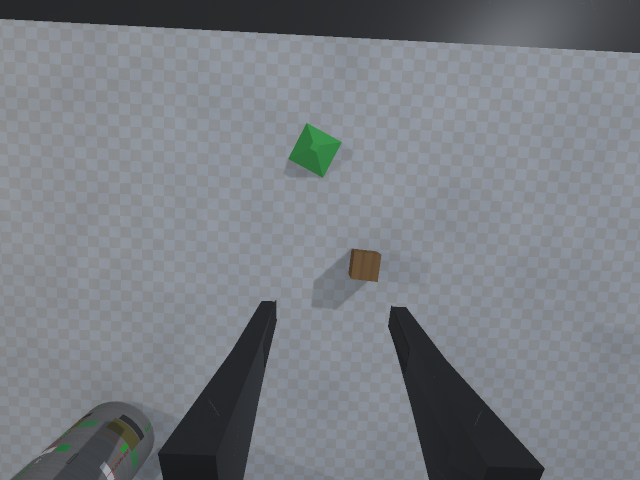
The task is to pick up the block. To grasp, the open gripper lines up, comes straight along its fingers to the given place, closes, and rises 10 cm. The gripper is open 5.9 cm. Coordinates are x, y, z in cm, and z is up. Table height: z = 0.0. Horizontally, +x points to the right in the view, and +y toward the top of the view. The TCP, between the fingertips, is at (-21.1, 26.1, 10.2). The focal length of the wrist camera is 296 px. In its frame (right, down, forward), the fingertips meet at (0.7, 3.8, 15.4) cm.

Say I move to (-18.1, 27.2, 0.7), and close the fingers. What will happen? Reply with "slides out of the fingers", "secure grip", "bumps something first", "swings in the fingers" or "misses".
secure grip

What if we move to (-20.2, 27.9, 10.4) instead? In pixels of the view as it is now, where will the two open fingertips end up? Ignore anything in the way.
(293, 277) and (408, 282)

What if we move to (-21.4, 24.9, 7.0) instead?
(279, 312) and (372, 316)
